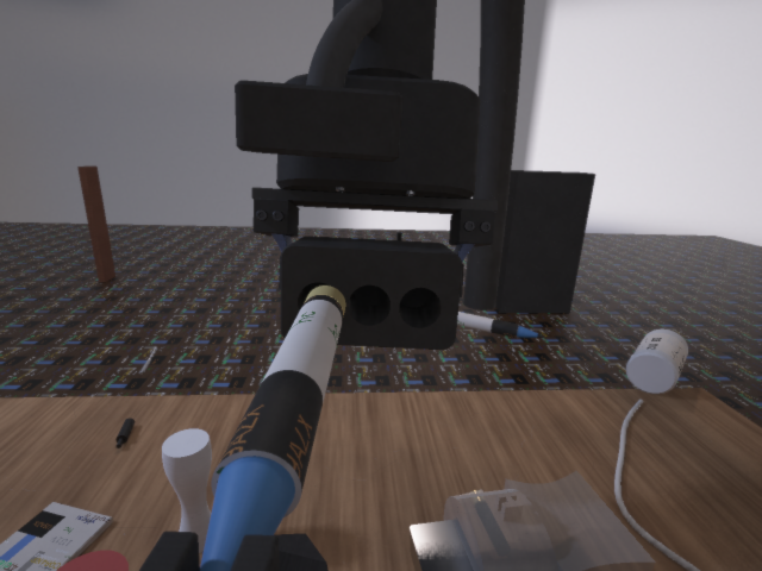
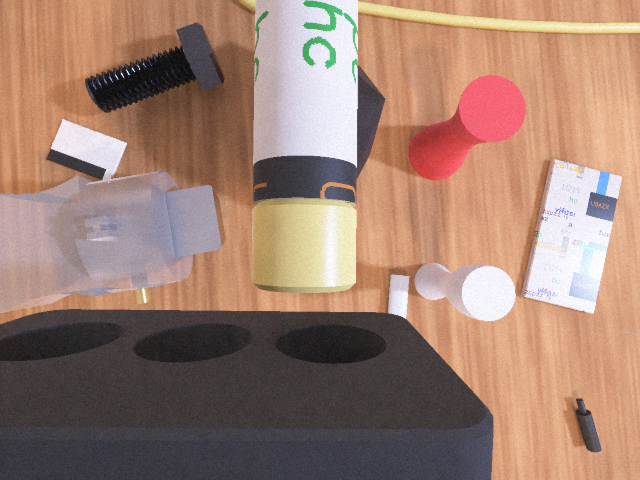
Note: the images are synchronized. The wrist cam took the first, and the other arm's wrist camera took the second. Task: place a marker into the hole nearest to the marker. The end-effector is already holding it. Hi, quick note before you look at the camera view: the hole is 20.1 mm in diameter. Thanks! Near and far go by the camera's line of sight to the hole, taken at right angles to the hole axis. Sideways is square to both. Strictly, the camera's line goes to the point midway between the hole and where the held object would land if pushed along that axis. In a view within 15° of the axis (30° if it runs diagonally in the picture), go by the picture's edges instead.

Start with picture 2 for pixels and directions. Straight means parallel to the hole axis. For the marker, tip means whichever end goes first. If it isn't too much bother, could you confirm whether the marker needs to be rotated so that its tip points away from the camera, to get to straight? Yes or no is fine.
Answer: Yes
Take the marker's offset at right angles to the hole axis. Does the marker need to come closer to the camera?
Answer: No.
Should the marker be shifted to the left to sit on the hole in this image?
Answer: No
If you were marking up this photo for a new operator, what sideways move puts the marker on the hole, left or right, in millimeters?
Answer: Right, 5 mm
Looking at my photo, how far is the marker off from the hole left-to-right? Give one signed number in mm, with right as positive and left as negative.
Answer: -5 mm
